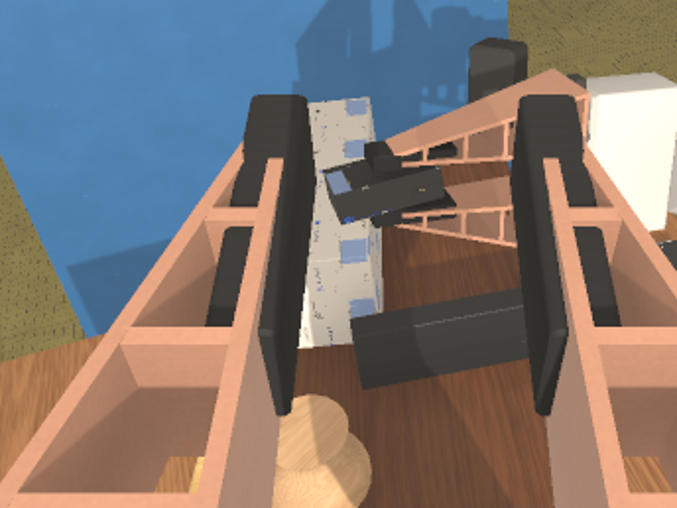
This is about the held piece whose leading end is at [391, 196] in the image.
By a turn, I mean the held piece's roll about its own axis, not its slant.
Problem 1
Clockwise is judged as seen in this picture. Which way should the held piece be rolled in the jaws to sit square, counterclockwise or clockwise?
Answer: Clockwise
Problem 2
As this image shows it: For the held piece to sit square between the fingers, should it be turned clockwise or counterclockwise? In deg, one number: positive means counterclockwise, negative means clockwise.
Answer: -9
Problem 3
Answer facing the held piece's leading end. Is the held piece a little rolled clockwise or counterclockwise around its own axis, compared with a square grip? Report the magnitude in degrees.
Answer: Counterclockwise, 9°
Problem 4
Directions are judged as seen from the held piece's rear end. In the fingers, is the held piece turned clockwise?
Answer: Yes
